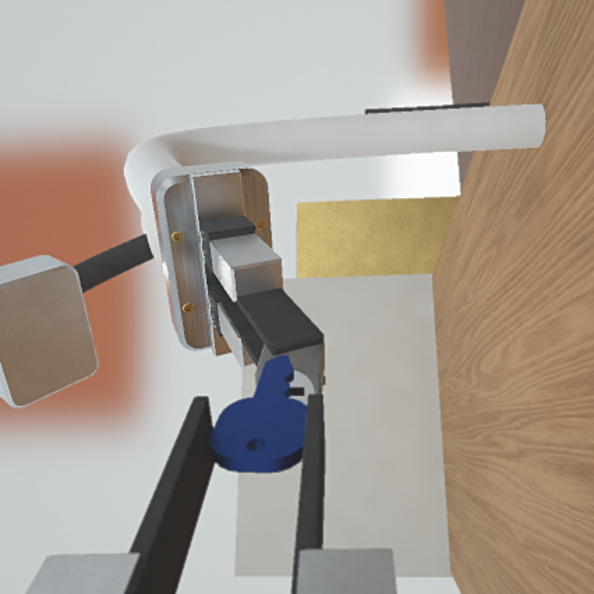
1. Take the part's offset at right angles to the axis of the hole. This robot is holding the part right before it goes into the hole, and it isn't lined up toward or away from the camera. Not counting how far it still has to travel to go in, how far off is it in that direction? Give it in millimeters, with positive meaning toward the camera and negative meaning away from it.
+10.1 mm
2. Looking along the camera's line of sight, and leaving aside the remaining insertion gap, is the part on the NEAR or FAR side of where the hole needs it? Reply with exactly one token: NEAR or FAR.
NEAR
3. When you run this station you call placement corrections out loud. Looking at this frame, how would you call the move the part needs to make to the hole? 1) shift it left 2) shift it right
2
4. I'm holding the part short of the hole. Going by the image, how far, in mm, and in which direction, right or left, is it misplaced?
3.0 mm, left
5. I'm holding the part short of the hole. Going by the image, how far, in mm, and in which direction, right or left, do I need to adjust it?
3.0 mm, right
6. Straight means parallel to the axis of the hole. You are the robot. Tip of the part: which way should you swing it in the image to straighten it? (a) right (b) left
b
